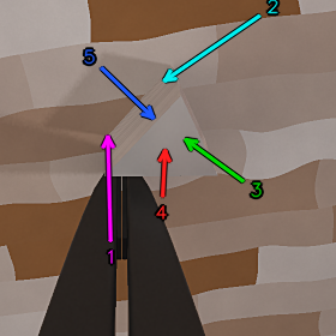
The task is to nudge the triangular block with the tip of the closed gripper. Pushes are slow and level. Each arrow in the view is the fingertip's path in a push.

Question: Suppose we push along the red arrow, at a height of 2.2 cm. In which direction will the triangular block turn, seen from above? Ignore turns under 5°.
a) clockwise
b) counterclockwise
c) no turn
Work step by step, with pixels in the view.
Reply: The push goes from [162, 195] to [165, 151].
In the view, it goes mostly up.
The center of mass is at [164, 130]. Projected to the push's height, it's at [165, 138].
The push's line passes through the center of mass.
Pushing up, through the center of mass, slides it with almost no turn.
Answer: c
